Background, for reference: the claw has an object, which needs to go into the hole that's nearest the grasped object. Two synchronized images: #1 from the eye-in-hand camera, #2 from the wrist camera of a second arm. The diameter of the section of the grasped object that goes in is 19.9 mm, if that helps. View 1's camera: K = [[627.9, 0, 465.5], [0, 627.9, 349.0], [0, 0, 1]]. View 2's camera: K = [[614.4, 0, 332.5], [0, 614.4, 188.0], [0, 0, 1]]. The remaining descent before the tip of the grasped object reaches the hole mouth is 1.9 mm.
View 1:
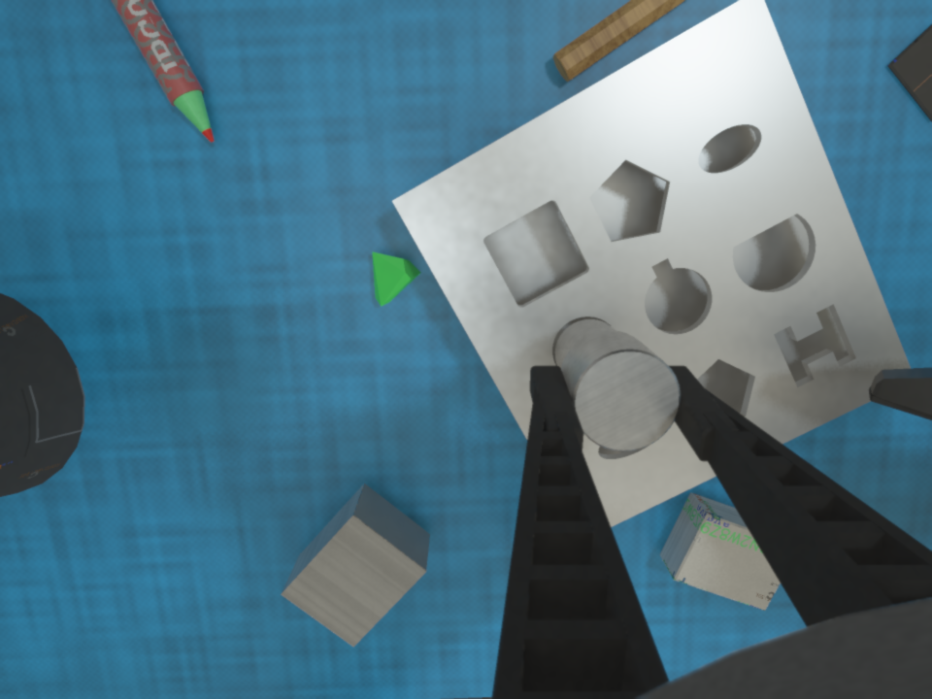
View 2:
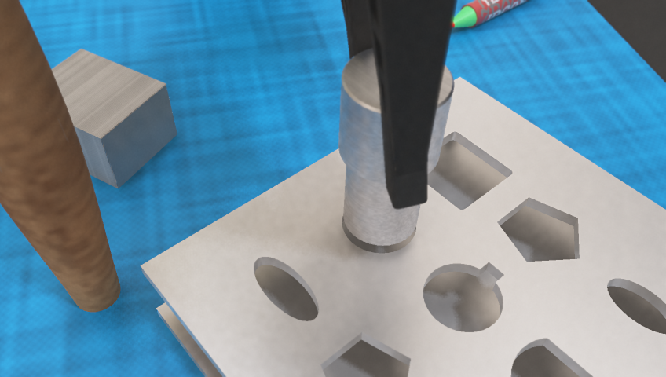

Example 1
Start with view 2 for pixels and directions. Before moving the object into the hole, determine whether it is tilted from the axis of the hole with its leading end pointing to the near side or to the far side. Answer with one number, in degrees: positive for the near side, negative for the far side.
0
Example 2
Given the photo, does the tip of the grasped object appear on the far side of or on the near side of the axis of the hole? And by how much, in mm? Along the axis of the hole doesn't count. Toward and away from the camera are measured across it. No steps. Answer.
0.2 mm to the near side
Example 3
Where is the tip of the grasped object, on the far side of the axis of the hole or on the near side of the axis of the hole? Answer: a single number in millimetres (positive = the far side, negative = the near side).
-0.2
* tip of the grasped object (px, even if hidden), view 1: (587, 351)
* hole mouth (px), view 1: (586, 349)
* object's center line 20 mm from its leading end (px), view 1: (601, 369)
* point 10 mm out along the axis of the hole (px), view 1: (592, 358)
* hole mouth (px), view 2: (379, 222)
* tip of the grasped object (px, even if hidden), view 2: (379, 219)
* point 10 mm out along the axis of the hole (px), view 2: (382, 199)
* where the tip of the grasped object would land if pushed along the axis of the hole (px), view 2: (379, 223)
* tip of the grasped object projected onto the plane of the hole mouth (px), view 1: (586, 349)
